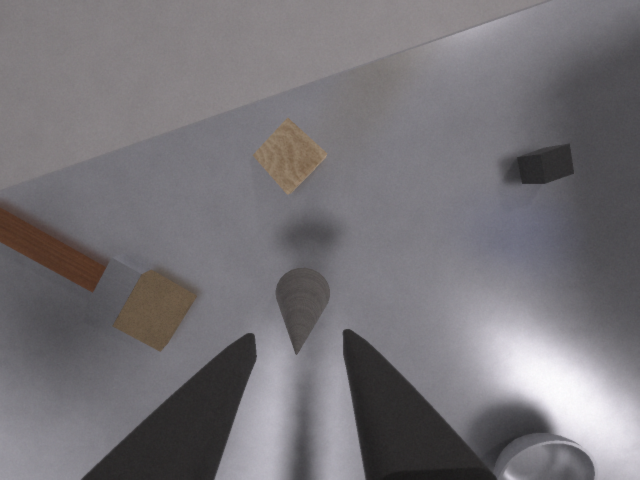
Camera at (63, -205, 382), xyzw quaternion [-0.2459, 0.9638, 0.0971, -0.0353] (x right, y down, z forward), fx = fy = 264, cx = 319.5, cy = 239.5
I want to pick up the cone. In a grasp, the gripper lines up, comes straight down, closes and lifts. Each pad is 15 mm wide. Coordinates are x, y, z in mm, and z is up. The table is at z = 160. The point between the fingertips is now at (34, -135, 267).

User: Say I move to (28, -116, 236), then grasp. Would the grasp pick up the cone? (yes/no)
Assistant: yes

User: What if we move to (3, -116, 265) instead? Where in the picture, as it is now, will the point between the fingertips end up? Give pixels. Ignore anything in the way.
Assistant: (334, 395)

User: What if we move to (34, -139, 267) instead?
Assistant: (303, 338)
